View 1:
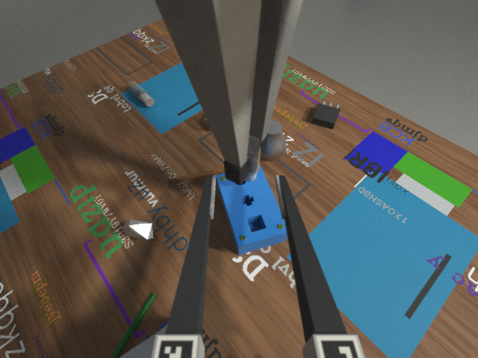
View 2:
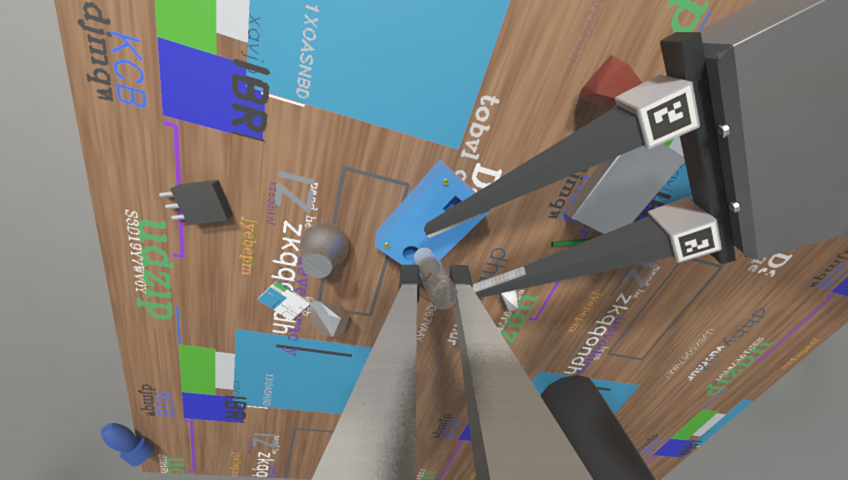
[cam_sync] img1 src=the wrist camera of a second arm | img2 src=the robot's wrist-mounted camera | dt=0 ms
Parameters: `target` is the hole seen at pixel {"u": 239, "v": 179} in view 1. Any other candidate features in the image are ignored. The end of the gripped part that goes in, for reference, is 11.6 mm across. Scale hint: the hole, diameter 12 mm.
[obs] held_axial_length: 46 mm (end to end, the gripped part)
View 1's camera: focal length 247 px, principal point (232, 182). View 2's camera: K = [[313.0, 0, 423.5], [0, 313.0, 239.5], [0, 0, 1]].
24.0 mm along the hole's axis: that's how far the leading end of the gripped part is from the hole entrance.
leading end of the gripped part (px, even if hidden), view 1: (248, 175)
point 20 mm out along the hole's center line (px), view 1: (239, 166)
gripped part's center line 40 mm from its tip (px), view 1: (249, 149)
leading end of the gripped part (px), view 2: (423, 256)
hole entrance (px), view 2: (411, 253)
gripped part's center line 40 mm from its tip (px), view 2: (442, 291)
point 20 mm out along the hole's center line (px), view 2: (413, 269)
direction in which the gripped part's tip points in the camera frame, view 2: [-0.24, -0.39, 0.89]
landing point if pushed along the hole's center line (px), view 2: (419, 237)
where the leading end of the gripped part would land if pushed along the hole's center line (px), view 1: (248, 190)
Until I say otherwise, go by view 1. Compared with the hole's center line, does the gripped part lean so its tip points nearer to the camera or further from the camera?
further
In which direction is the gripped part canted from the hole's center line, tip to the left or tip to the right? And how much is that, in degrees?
0 degrees
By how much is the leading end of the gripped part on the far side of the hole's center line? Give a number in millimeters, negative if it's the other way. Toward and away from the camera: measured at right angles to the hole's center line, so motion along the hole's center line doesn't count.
-11
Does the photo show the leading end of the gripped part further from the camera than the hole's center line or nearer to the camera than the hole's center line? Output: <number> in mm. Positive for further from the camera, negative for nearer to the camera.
-11
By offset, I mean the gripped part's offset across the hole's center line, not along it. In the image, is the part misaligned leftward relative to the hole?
No
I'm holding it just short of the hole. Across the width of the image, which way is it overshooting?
To the right.
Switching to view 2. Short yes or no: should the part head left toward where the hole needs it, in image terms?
Yes
